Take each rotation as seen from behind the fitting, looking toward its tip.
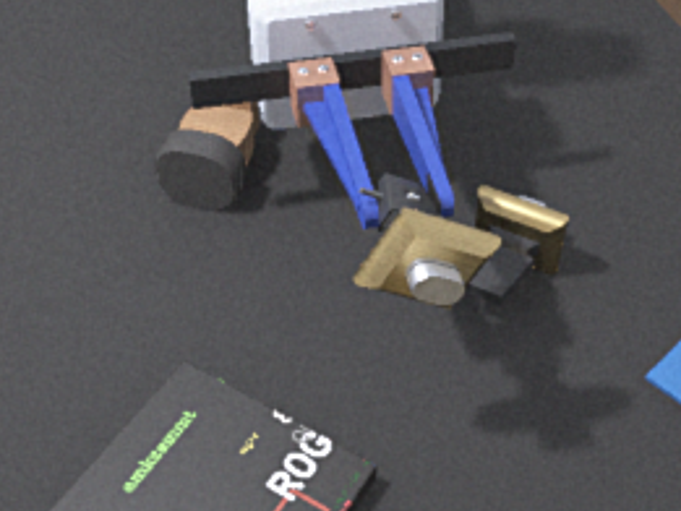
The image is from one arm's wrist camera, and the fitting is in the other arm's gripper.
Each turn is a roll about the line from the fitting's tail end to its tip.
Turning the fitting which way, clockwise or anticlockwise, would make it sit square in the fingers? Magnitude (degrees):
30.5 degrees clockwise
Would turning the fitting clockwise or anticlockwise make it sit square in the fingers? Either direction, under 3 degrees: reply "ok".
Clockwise
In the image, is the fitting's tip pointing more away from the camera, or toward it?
Toward
